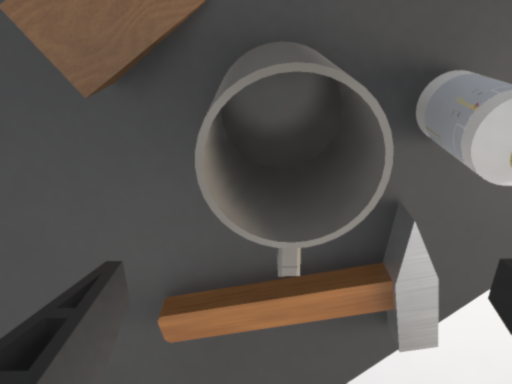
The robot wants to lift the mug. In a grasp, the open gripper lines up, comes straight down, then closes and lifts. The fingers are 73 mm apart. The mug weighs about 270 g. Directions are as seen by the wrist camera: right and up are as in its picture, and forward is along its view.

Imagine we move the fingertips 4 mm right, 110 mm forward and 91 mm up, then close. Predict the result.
It slips out as the fingers close.

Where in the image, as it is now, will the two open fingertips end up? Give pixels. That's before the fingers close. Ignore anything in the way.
(209, 40) and (361, 38)

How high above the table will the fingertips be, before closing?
63 mm
